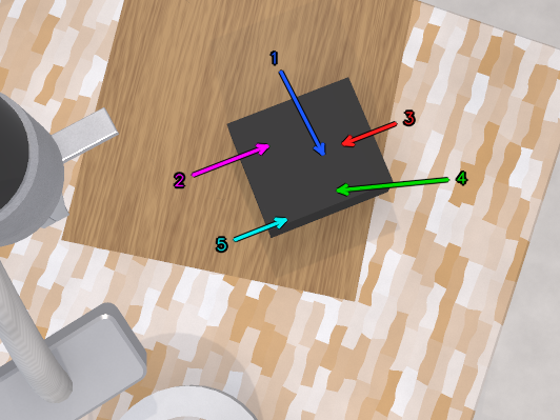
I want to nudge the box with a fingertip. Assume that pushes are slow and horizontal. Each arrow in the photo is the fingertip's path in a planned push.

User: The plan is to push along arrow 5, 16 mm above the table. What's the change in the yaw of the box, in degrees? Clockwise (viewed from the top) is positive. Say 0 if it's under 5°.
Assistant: -15
